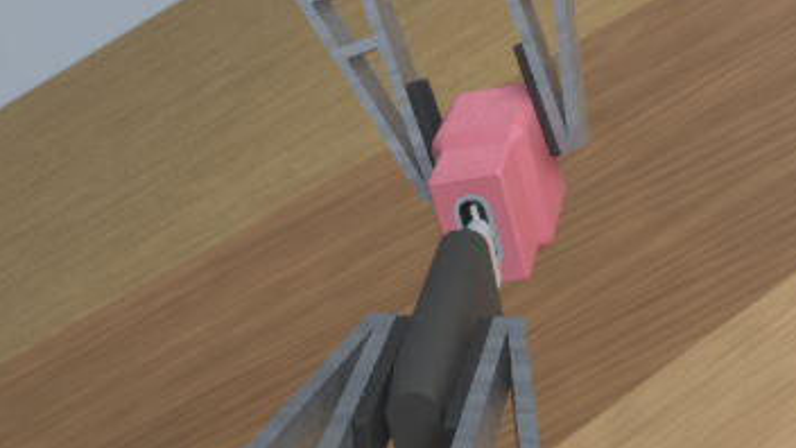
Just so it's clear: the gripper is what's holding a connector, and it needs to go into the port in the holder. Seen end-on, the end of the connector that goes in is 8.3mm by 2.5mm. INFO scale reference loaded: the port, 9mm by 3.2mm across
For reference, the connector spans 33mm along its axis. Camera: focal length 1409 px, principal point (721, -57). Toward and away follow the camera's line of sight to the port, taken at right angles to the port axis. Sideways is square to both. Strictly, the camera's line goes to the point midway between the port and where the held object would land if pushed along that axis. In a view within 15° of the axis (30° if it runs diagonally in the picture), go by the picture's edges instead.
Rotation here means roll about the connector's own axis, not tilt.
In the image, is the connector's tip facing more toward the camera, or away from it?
away
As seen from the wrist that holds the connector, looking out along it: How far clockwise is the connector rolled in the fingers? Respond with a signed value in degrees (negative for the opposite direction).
-9
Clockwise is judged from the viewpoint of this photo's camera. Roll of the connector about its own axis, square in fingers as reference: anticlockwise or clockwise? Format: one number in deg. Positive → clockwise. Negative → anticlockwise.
-9
